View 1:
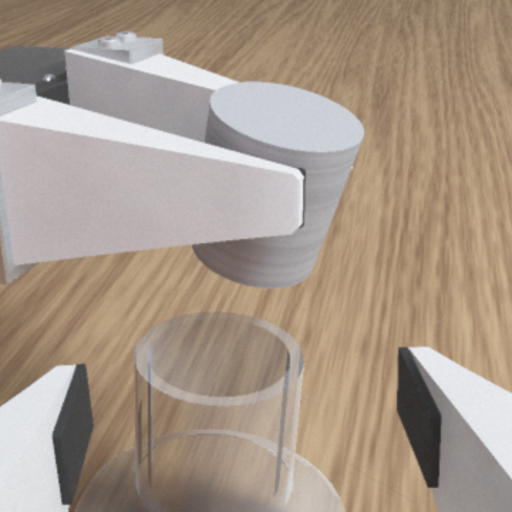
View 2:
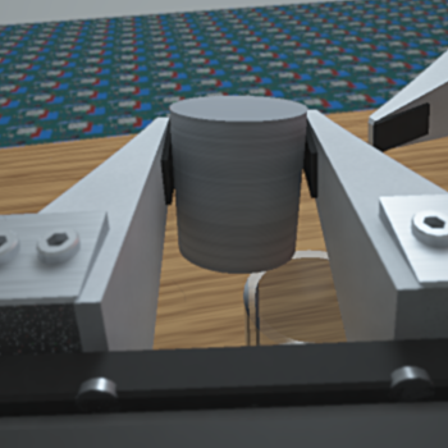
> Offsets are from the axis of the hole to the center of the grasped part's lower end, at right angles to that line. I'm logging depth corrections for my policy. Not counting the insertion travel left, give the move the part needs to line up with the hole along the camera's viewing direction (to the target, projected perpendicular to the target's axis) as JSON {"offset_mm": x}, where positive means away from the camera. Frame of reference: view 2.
{"offset_mm": 2.5}

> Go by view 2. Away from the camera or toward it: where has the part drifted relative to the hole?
Toward it

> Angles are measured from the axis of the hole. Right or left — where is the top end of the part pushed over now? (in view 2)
It is pushed over to the right.

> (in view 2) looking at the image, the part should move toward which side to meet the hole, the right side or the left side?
the right side

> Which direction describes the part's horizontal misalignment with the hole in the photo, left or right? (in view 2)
Left

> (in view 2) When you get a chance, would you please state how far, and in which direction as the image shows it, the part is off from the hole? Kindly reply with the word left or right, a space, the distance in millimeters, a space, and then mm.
left 19.0 mm

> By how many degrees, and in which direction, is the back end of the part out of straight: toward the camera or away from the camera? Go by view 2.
11°, away from the camera
